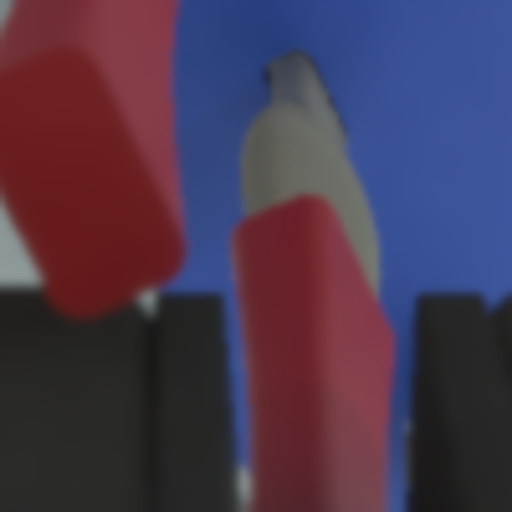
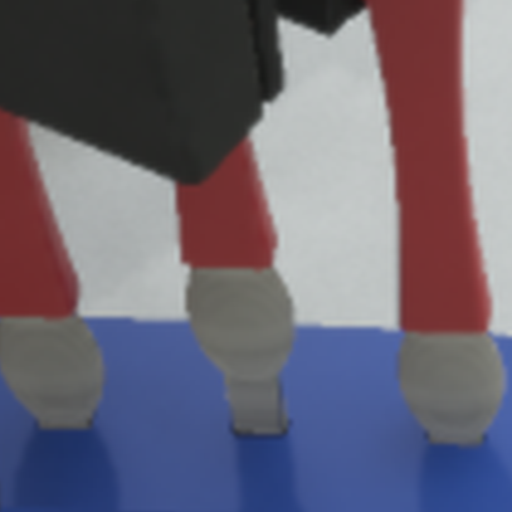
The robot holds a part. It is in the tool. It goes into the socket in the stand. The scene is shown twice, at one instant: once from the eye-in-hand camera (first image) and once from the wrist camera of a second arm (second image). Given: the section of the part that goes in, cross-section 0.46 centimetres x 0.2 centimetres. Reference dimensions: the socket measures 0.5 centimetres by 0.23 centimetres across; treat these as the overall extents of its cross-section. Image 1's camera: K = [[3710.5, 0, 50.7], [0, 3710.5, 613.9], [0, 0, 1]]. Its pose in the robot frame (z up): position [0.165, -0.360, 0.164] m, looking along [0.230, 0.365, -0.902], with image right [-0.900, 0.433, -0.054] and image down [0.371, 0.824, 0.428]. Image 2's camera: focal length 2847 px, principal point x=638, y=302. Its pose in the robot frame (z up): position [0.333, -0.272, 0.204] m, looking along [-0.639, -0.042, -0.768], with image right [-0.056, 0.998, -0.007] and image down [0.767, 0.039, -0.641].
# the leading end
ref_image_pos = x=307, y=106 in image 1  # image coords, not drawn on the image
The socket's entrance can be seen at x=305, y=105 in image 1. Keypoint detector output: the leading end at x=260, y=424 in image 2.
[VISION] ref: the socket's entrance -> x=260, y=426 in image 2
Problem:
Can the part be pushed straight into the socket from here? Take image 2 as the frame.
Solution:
Yes. It's lined up and straight, so guide it straight in.
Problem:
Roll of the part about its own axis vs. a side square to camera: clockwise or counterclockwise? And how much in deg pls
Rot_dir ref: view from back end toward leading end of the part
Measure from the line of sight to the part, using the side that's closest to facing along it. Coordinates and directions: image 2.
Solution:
Hard to tell from this view: probably between 27.0 degrees clockwise and 0.0 degrees. A closer look or another angle would help.
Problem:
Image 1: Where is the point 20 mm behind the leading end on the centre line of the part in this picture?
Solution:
x=311, y=263
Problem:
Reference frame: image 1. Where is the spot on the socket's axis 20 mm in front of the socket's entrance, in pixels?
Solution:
x=309, y=261
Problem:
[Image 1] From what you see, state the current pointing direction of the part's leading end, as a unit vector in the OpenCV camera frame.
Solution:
[0.05, -0.43, 0.90]
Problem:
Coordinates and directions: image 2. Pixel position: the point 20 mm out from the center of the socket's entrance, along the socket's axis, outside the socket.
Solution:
x=233, y=277
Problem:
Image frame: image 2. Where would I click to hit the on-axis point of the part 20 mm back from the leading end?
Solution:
x=234, y=275
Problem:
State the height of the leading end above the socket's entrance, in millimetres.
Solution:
0.2
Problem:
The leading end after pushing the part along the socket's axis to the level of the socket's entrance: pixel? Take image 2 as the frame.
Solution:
x=260, y=425
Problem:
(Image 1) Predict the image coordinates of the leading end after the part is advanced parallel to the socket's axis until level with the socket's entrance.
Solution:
x=307, y=105
